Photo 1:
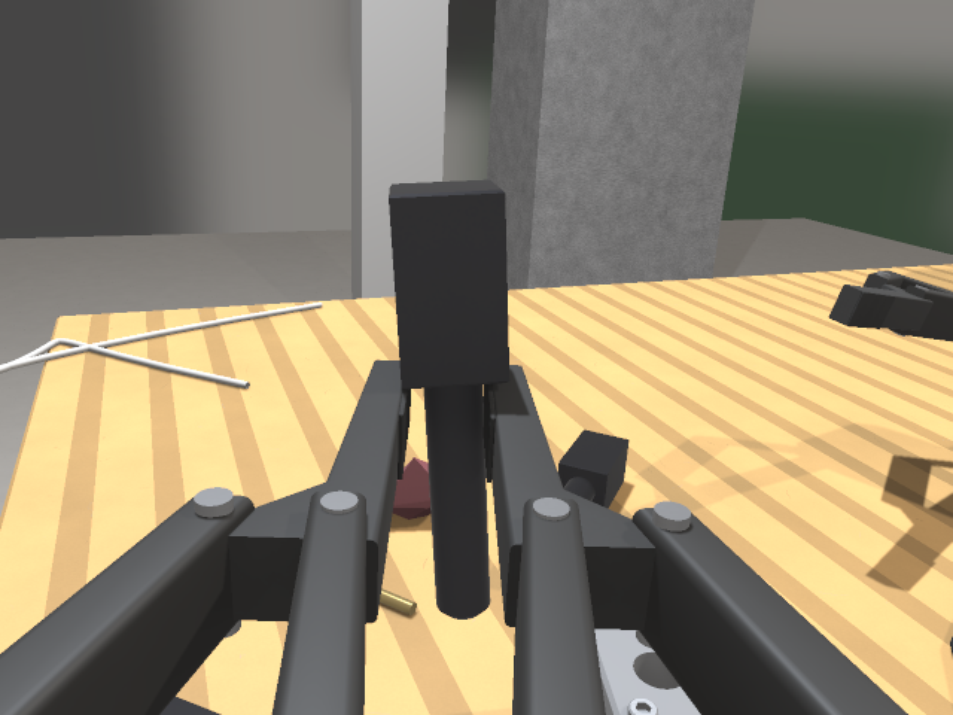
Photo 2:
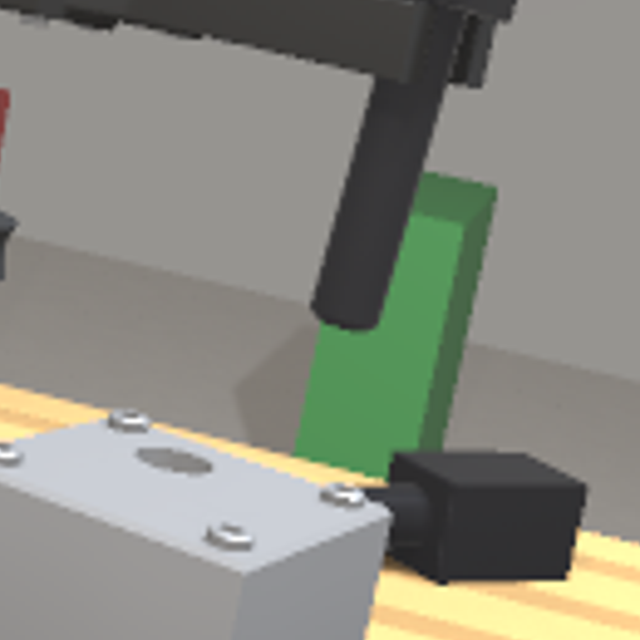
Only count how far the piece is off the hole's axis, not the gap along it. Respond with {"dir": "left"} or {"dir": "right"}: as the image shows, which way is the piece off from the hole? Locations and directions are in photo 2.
{"dir": "right"}

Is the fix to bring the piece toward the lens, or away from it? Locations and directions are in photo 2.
Toward the lens, 39 mm.

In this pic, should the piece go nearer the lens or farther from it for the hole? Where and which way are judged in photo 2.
Nearer

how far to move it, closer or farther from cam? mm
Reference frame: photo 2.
closer, 39 mm

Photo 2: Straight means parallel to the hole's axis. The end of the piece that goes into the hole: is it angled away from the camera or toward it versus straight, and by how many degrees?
Toward the camera, 3°

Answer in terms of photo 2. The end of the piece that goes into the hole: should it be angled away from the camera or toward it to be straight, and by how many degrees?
Away from the camera, 3°

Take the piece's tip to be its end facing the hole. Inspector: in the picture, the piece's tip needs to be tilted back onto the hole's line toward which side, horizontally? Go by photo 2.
Right

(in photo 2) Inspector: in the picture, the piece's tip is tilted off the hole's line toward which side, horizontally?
Left
